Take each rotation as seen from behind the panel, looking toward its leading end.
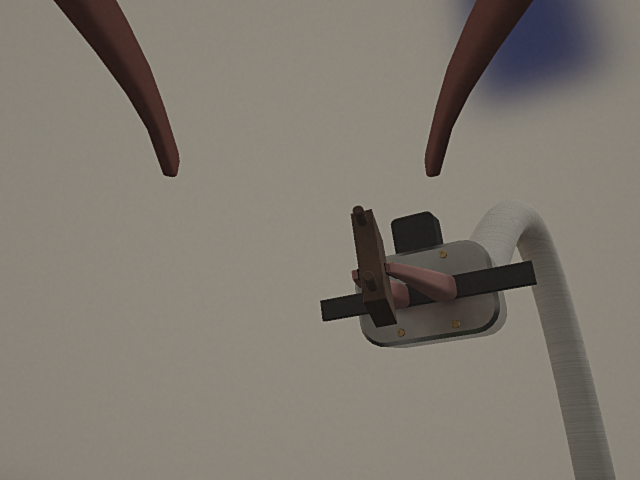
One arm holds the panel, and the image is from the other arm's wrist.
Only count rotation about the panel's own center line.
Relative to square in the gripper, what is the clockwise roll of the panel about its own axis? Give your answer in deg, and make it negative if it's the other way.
5
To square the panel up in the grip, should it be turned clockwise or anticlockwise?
Anticlockwise
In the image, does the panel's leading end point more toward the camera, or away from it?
Toward
